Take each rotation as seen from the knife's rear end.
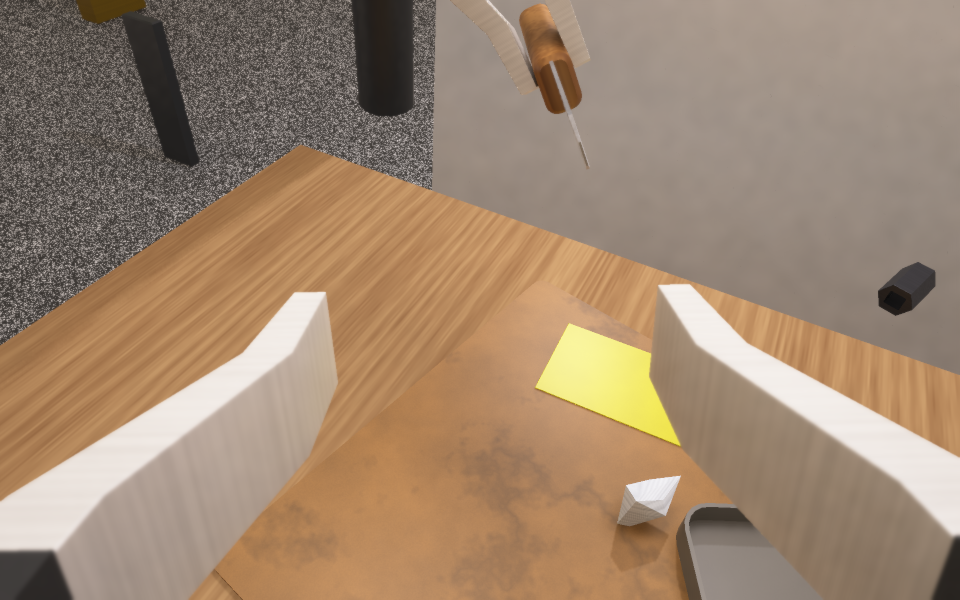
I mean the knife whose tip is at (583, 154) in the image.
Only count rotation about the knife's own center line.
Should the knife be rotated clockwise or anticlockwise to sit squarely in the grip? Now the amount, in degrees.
7° clockwise
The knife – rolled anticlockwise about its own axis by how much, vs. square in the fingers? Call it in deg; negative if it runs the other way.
7
